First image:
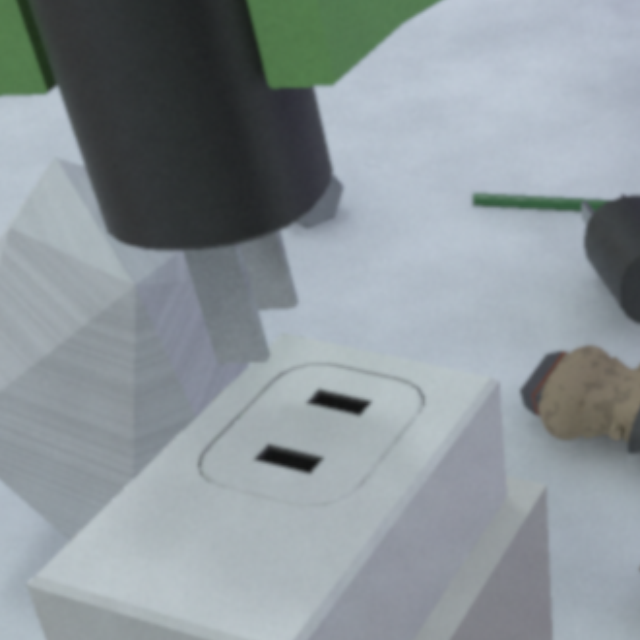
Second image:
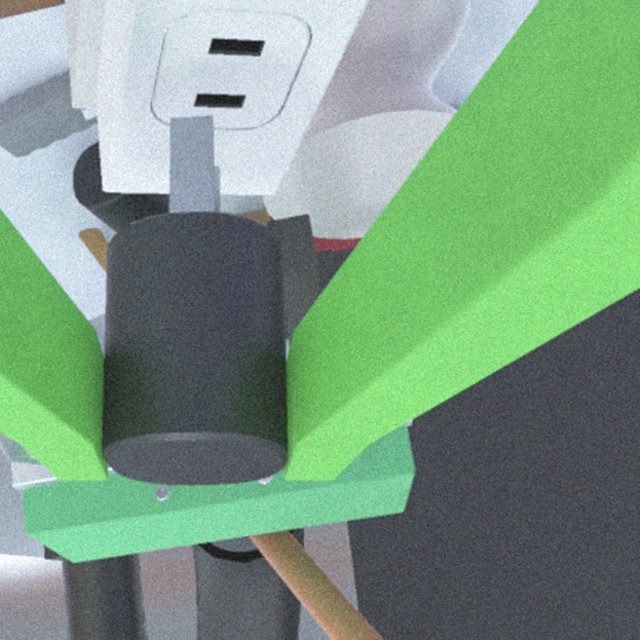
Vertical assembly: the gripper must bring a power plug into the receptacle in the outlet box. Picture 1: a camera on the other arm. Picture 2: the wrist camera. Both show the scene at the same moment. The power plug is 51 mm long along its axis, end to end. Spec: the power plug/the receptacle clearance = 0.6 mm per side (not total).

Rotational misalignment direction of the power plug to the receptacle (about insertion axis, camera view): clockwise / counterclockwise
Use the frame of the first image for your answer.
counterclockwise
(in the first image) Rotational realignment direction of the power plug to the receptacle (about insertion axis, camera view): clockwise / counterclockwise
clockwise
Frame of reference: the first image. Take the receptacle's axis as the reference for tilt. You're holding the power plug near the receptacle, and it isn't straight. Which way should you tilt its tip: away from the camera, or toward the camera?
away
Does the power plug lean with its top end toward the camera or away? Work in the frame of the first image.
away
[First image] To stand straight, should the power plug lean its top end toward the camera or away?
toward
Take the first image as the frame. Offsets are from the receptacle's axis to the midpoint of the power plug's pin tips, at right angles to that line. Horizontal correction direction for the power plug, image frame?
right
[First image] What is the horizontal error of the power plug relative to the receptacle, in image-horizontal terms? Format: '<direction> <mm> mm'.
left 4.6 mm
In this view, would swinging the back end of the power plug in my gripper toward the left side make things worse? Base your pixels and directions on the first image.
Yes
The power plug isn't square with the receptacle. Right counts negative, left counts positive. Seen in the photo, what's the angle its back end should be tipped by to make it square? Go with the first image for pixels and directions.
-4°
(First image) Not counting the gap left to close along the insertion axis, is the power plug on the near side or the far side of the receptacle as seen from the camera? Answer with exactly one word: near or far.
far
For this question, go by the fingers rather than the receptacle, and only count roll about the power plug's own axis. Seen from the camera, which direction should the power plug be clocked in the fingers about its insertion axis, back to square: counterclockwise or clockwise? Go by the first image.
clockwise
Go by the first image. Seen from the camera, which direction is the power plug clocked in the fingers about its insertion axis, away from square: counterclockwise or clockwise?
counterclockwise
